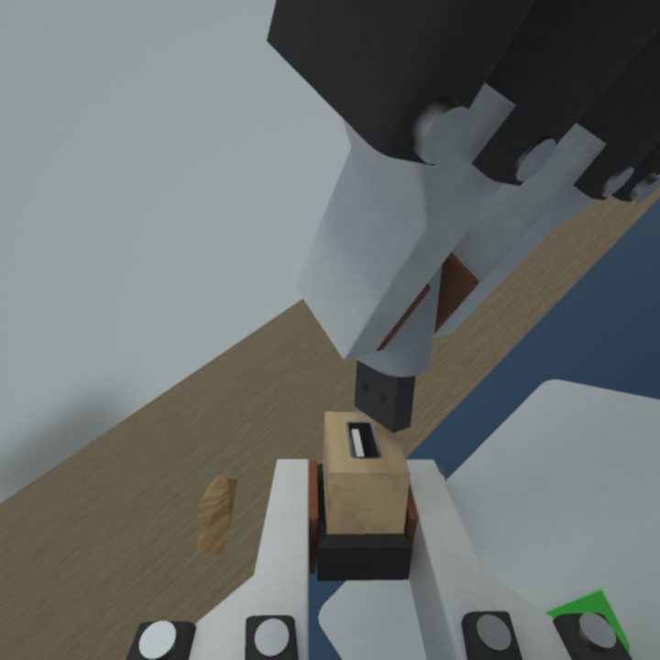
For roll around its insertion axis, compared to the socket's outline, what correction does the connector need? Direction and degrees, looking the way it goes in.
Clockwise 30°

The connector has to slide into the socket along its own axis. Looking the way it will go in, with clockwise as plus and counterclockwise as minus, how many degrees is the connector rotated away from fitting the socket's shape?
-30°

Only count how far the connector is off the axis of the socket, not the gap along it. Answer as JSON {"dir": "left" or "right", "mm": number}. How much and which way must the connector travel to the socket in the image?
{"dir": "left", "mm": 3.3}

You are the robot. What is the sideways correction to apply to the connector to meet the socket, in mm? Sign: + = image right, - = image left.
-3.3 mm

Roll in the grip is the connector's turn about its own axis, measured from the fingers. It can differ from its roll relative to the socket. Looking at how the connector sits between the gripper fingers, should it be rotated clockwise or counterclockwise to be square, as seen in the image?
Counterclockwise

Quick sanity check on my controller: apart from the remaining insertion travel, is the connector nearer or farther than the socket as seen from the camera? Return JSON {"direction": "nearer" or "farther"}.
{"direction": "farther"}
